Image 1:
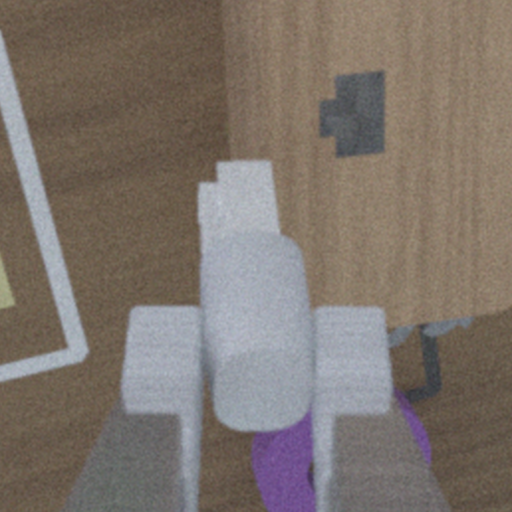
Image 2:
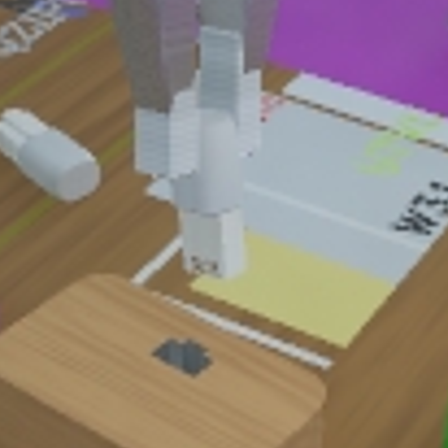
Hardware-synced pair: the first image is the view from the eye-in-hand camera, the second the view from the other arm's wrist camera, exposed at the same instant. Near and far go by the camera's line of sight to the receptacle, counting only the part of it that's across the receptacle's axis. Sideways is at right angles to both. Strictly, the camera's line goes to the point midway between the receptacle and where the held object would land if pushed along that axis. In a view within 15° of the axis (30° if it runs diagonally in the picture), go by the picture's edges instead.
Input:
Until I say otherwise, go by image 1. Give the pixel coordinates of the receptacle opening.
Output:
(360, 114)
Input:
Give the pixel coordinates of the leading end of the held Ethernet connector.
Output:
(242, 196)
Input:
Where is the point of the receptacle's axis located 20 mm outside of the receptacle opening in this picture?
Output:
(404, 173)
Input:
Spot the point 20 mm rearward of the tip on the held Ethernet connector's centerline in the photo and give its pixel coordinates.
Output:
(254, 305)
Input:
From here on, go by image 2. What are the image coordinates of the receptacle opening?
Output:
(182, 357)
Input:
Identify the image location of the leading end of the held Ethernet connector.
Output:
(216, 271)
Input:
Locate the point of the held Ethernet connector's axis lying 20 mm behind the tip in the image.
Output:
(206, 180)
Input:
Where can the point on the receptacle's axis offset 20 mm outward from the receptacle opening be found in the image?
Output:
(182, 280)
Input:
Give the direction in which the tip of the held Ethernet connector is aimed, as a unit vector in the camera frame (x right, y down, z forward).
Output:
[0.08, 0.88, 0.47]
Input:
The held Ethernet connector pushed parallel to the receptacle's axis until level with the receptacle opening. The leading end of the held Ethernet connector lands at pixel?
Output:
(215, 305)
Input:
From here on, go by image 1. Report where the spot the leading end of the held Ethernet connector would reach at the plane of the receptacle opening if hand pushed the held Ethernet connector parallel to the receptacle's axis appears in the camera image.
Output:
(229, 167)
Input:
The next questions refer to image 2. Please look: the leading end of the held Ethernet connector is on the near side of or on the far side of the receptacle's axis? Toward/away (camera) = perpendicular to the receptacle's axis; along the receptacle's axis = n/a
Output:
far side
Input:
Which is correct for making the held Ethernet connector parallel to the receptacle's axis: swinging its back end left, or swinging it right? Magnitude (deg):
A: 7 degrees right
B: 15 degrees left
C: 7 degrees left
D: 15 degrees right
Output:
A
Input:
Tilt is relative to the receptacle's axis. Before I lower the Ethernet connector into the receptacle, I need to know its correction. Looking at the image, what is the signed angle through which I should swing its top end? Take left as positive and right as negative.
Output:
-7°
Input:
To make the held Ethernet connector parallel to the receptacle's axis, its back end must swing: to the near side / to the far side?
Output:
near side
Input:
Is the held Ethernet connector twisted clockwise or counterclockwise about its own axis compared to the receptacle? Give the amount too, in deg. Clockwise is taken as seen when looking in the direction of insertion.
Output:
2 degrees clockwise
